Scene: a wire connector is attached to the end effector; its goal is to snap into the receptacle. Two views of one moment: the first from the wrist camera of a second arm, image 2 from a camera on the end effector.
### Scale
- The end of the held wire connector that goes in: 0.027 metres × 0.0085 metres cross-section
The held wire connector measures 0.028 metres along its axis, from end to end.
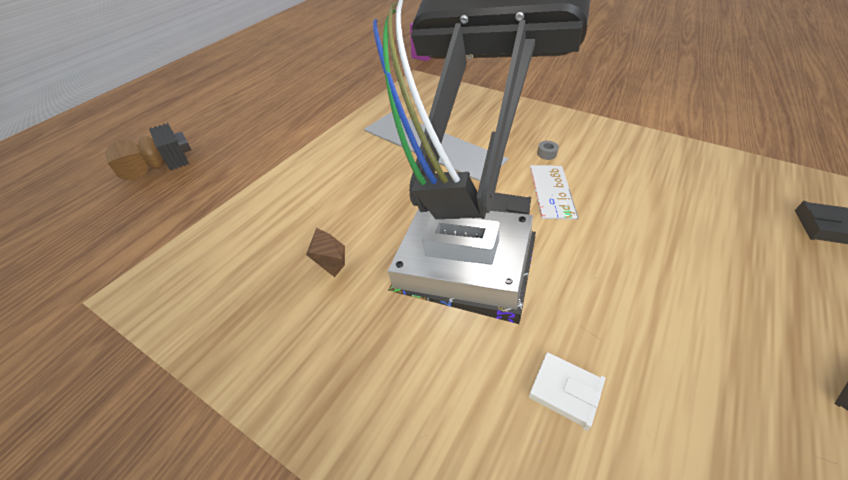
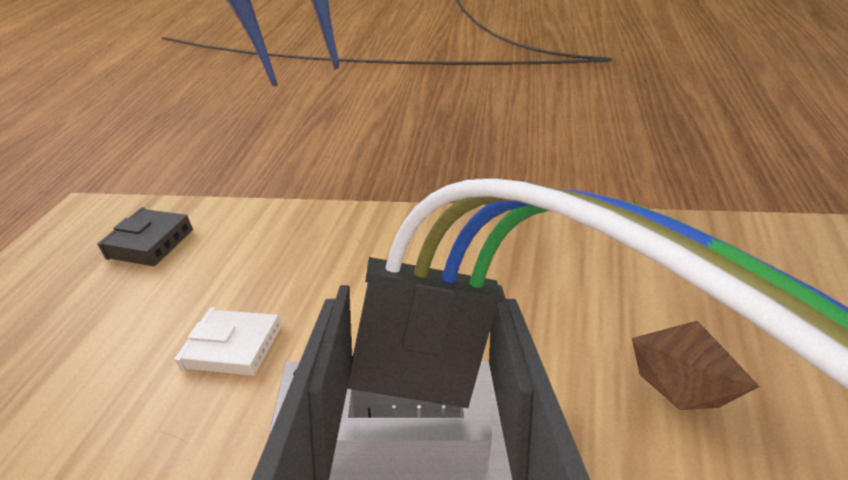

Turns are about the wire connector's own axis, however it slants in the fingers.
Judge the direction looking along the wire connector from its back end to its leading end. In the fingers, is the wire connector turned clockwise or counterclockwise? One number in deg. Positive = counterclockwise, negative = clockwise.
2

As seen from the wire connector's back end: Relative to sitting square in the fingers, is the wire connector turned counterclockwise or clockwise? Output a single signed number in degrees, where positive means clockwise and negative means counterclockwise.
-2

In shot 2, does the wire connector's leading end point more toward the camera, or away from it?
Away

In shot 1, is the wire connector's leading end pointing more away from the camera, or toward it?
Away
